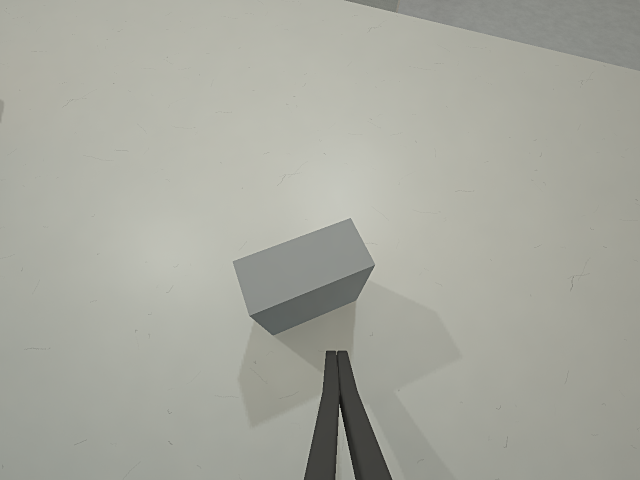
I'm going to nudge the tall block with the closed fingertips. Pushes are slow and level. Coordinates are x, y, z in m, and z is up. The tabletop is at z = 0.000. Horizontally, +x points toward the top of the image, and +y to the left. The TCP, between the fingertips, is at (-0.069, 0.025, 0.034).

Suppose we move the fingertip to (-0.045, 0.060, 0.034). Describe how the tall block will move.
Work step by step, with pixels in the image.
The push goes from (336, 358) to (274, 313).
In the image, it goes mostly left.
The center of mass is at (306, 284).
The push's line passes below the center of mass.
Pushing left, below the center of mass, turns it clockwise.
Answer: It slides, and turns clockwise by about 15° (seen from above).
